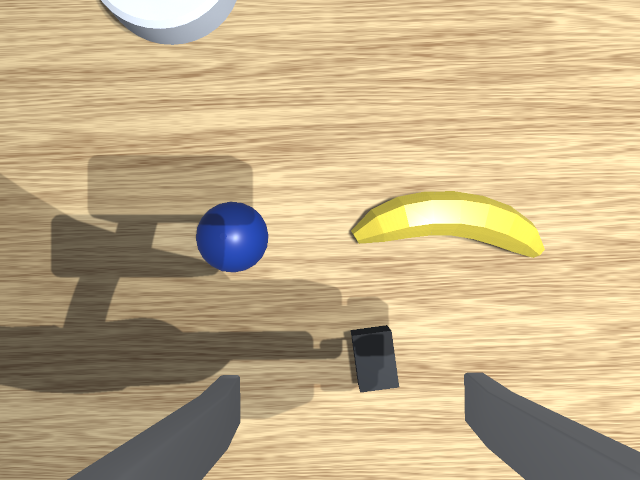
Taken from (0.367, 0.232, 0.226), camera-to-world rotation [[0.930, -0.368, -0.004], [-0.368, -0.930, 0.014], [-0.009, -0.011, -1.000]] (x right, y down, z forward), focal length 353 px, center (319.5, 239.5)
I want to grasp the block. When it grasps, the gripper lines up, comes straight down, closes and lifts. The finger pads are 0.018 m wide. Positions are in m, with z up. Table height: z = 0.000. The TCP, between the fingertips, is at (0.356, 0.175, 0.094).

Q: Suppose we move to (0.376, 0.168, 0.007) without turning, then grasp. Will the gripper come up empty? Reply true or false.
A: false
